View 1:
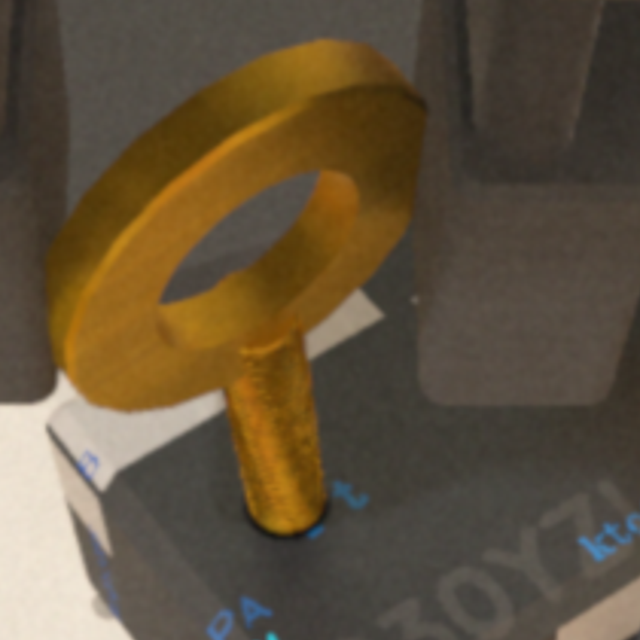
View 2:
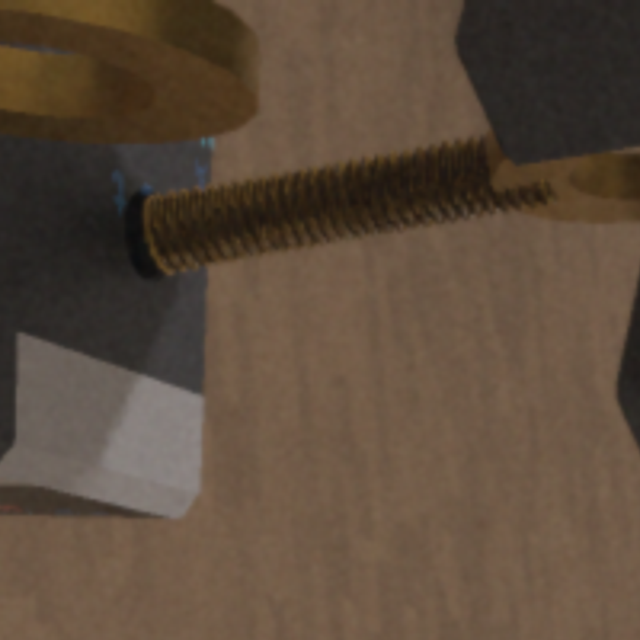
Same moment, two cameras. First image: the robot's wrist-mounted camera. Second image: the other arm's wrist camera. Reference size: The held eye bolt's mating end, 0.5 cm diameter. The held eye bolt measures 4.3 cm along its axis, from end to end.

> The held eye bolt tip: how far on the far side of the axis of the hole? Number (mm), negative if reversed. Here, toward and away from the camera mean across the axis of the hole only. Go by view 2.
0.0

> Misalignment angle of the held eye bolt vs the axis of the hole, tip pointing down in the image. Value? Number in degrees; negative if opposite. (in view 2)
8

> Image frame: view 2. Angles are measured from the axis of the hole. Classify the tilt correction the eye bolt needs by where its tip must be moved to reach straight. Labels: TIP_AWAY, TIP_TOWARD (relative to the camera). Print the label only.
TIP_AWAY

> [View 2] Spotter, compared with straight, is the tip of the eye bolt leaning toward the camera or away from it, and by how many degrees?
Toward the camera, 10°
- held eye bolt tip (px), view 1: (286, 497)
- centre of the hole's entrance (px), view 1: (286, 503)
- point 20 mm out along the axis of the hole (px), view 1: (265, 293)
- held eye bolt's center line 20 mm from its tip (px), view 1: (261, 358)
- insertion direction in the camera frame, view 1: [0.08, 0.48, 0.88]
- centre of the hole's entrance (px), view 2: (148, 235)
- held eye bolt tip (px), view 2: (157, 235)
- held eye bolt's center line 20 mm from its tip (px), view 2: (459, 180)
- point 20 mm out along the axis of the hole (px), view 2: (438, 230)
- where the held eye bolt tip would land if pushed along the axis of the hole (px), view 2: (148, 235)
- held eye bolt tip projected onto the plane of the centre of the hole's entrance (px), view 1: (287, 503)

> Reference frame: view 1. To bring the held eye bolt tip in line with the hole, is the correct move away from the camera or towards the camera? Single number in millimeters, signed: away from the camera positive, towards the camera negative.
0.0
